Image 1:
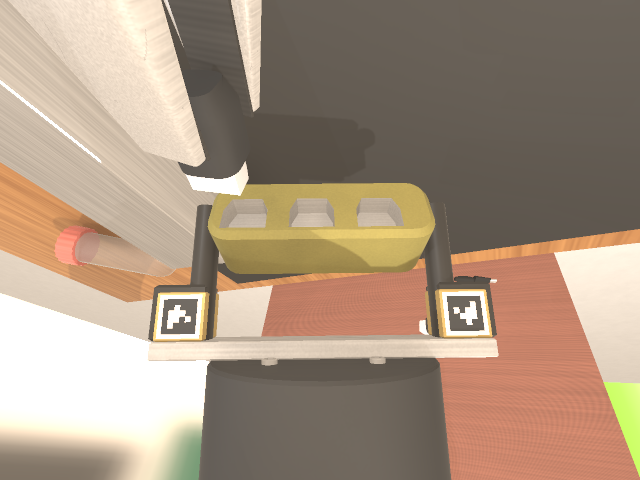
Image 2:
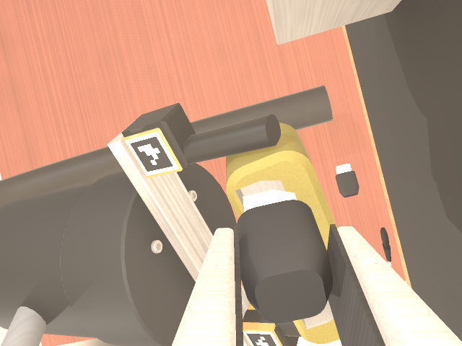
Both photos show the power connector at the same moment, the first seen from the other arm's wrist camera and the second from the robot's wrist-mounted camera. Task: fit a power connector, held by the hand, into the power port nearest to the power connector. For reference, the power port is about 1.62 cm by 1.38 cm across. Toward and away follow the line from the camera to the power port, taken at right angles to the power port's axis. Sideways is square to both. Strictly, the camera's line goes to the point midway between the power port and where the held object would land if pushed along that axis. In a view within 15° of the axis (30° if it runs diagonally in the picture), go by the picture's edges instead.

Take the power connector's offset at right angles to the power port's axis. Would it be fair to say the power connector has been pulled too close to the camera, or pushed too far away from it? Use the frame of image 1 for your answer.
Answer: pushed
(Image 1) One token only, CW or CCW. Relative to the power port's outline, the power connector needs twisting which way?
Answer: CCW
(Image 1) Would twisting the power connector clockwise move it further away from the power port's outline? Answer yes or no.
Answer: Yes
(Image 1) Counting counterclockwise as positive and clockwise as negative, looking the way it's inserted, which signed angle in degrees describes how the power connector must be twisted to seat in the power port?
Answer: 10°
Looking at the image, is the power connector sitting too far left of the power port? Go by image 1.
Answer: Yes
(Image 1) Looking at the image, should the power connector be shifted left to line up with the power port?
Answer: No
